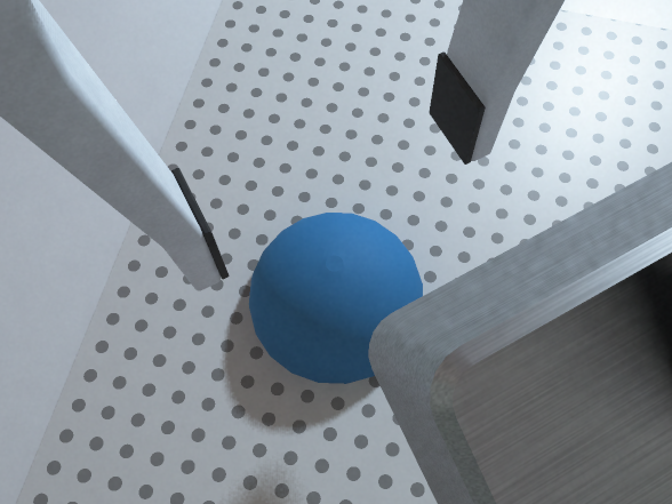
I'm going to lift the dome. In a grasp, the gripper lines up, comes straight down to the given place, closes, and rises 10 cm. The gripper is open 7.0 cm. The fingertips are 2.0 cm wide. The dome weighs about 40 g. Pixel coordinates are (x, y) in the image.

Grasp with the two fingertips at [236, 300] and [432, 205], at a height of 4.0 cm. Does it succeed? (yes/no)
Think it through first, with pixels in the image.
Way in: clear.
Between the pads: nothing. They close 0.8 cm short of it.
Answer: no
